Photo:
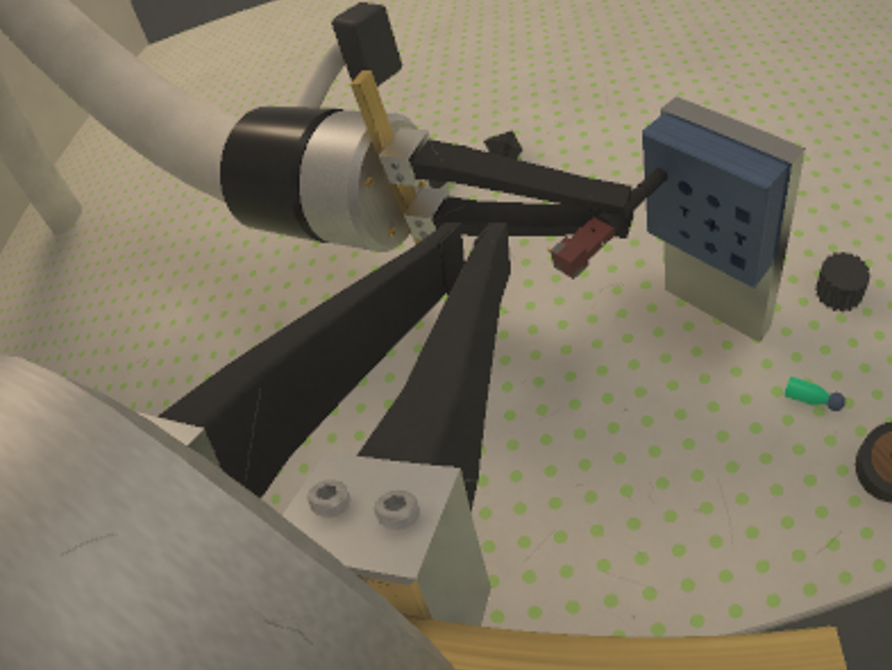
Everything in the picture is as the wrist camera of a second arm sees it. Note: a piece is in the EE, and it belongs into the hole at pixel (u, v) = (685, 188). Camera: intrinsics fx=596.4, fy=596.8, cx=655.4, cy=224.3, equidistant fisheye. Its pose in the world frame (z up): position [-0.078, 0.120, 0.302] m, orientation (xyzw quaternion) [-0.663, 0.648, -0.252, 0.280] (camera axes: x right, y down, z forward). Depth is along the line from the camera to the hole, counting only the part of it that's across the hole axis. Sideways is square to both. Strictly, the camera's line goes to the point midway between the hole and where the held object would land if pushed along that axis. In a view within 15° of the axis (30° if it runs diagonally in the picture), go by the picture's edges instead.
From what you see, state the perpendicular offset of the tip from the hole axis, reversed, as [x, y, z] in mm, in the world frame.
[-7.5, -10.8, -2.5]

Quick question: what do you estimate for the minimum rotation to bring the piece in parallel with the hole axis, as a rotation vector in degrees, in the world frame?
[0, -1, 0]

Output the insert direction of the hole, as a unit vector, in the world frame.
[0.82, -0.57, 0.00]
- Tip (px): (661, 173)
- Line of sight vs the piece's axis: 52 degrees
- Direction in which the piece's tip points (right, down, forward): [0.59, -0.58, 0.56]
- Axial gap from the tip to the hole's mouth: 0.2 mm
